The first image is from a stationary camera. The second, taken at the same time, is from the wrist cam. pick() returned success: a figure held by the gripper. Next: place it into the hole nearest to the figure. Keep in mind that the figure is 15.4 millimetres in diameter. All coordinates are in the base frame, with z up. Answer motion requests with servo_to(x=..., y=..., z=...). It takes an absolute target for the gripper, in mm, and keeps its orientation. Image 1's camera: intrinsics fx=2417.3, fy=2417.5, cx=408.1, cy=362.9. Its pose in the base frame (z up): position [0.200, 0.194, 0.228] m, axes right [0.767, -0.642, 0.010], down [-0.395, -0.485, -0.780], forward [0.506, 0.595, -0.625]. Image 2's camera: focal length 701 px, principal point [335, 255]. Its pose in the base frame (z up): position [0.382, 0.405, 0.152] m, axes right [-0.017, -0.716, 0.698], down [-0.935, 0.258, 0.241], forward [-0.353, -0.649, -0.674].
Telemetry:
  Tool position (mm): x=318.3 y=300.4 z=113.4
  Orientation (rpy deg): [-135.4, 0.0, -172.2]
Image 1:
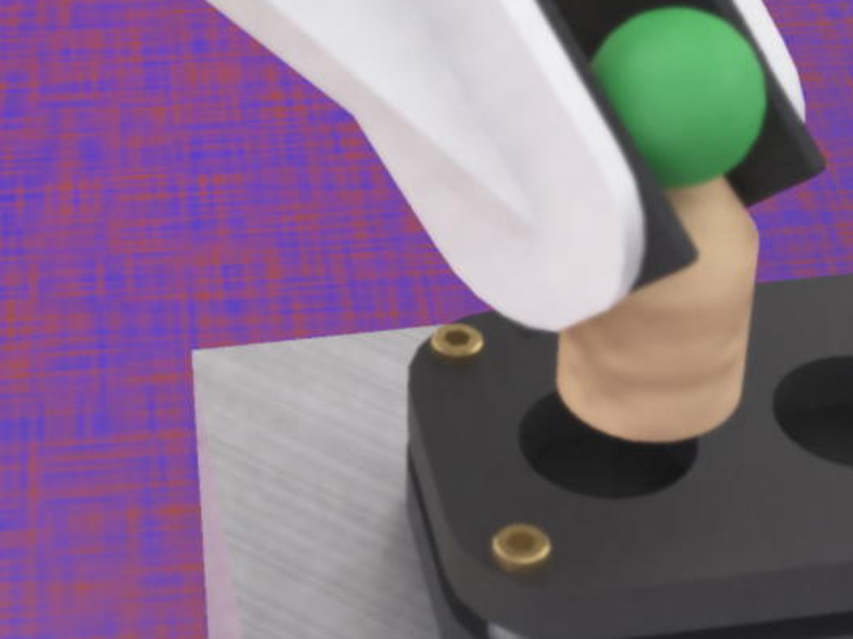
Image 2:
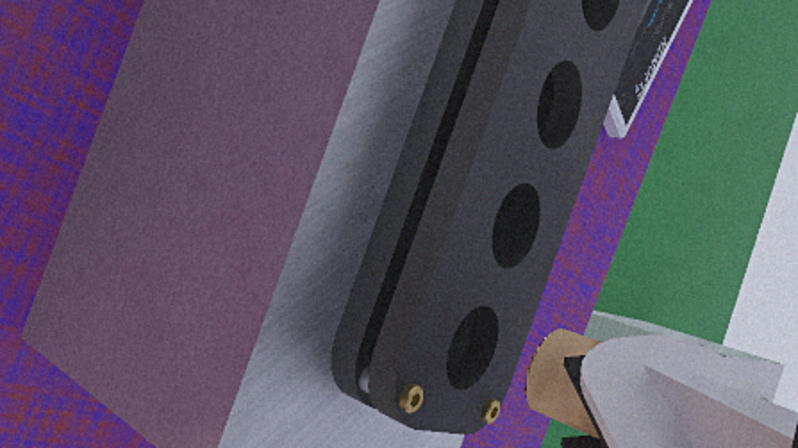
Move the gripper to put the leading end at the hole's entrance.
servo_to(x=320.8, y=306.9, z=102.0)
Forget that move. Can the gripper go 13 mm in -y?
servo_to(x=318.3, y=287.4, z=113.4)
